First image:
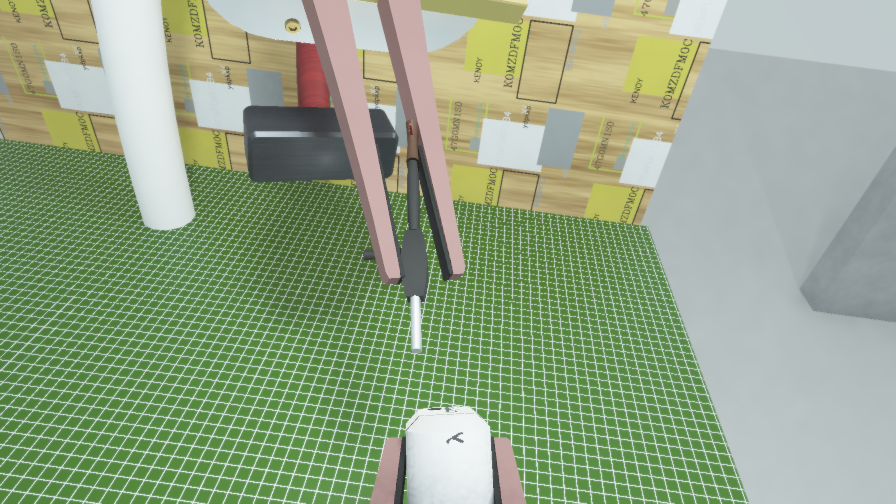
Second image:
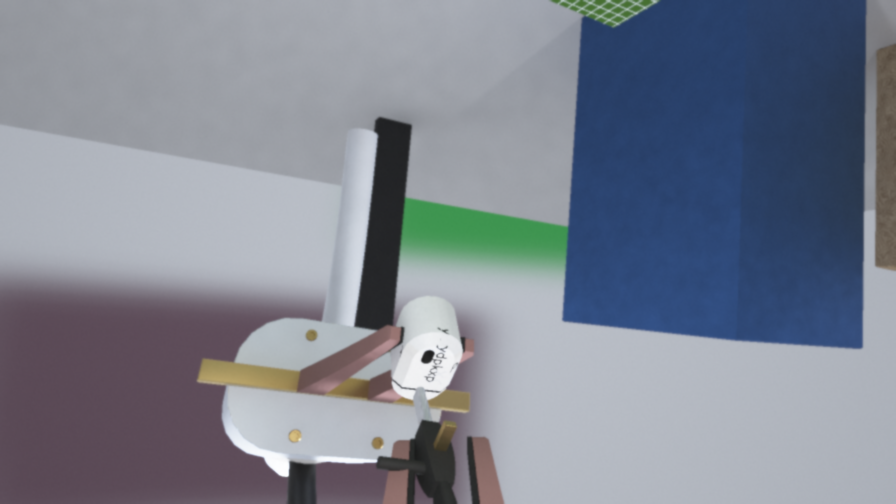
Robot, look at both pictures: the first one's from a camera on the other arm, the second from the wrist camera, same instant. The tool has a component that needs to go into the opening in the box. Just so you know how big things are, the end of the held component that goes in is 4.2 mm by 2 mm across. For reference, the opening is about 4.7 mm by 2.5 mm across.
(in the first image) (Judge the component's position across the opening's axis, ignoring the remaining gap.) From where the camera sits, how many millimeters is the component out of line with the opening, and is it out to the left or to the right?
3 mm, to the left
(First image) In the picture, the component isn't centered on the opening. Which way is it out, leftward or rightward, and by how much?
Leftward, 3 mm
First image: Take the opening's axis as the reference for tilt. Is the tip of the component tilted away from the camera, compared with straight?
No
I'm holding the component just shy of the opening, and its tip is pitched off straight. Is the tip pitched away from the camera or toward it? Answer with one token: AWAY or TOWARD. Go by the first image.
TOWARD
